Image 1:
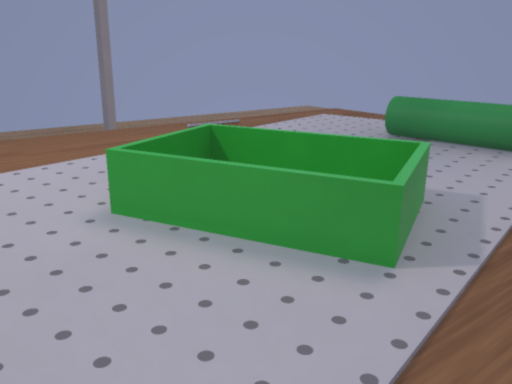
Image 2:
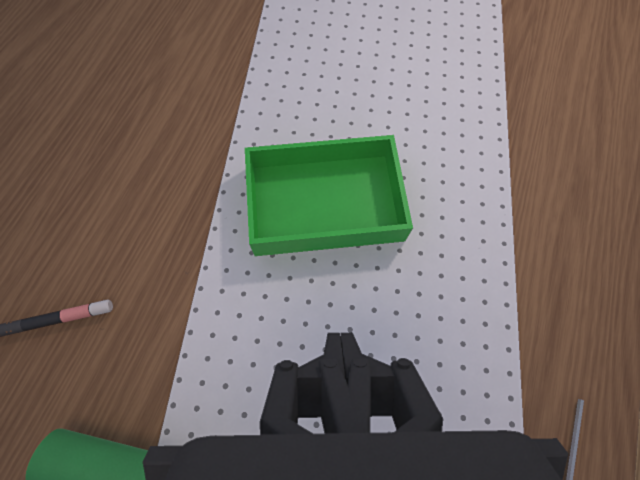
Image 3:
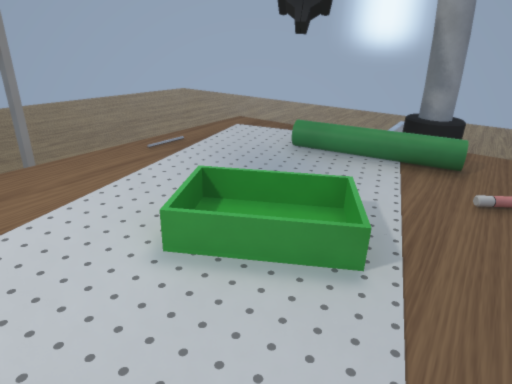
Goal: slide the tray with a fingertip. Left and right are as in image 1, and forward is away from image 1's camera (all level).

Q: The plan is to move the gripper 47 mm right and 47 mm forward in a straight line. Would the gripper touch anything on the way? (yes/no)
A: no
